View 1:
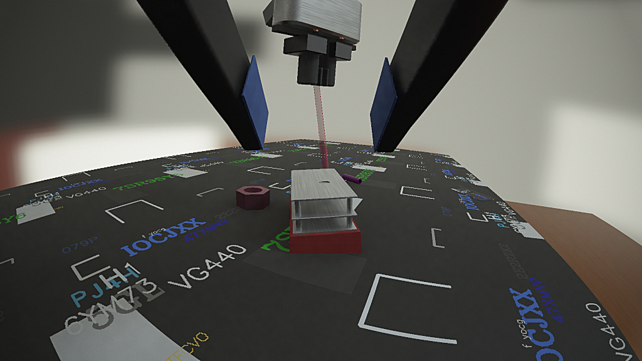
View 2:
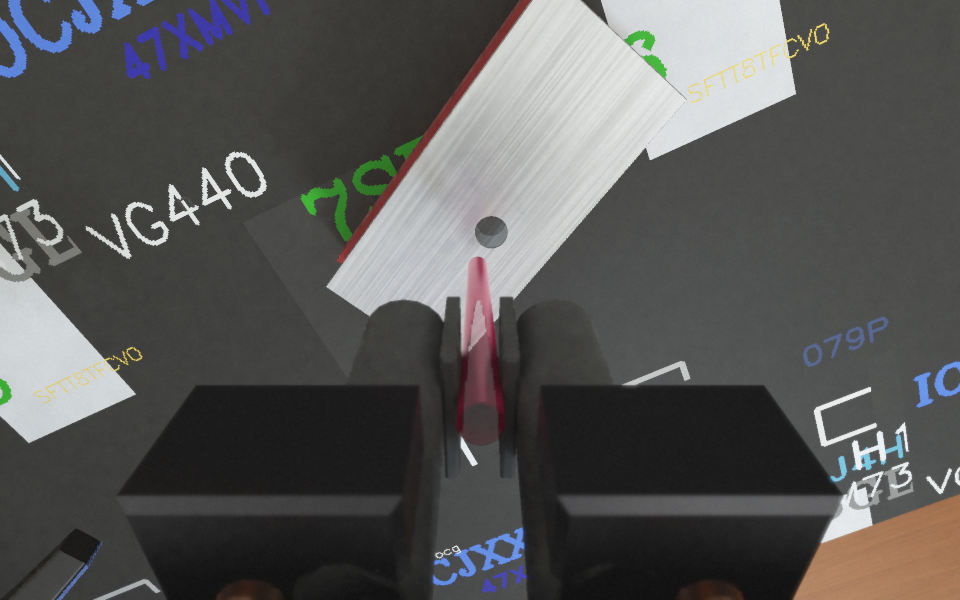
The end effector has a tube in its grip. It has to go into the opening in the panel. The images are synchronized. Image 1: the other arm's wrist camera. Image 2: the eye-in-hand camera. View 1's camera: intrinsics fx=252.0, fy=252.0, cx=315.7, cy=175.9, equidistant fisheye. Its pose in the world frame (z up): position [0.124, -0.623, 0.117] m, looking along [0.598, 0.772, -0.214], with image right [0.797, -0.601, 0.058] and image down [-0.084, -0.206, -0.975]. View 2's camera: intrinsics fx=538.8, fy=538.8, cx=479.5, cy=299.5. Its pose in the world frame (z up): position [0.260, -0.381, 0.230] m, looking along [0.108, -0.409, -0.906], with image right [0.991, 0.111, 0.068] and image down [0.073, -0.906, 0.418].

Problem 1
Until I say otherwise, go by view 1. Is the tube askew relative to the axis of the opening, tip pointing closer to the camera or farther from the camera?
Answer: closer

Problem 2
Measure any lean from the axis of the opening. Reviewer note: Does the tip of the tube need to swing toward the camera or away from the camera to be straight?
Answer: The tip needs to swing 5° away from the camera.

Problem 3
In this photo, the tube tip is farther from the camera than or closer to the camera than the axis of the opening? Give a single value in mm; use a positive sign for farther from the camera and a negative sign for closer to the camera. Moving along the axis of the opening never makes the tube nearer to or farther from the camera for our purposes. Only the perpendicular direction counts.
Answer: -8

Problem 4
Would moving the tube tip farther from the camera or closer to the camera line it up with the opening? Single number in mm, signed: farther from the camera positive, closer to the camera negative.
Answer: 8

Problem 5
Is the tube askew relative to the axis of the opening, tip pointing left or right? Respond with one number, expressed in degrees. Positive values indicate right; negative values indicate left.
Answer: 5

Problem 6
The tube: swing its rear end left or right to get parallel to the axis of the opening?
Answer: right

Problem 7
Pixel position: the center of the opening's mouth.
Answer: (324, 182)

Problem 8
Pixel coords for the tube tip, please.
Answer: (325, 167)

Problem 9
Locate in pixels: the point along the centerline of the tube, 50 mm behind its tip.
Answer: (319, 115)

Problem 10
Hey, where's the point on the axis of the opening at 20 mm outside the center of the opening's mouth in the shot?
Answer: (324, 162)

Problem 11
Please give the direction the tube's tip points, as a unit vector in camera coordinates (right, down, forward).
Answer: [0.11, 0.99, 0.13]

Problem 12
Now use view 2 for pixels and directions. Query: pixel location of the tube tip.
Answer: (477, 266)

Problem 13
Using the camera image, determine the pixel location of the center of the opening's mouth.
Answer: (491, 232)

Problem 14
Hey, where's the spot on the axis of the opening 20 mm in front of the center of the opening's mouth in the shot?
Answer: (492, 249)

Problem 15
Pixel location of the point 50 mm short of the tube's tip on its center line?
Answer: (478, 309)

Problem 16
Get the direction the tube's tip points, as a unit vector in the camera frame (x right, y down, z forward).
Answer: [-0.01, -0.25, 0.97]

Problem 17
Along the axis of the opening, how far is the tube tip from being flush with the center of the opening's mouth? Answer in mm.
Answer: 17 mm

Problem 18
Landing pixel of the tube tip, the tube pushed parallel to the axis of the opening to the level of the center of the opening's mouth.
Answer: (477, 250)

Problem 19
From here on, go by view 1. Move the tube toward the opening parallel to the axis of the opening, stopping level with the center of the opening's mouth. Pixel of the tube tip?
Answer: (325, 184)

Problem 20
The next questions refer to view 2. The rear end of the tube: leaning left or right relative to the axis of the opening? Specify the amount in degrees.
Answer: right, 1°

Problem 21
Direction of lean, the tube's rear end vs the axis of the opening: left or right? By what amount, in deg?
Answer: right, 1°

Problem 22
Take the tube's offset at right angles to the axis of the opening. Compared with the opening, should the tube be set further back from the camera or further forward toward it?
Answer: Further forward

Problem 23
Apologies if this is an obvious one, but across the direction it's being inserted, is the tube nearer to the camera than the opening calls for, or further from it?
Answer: further
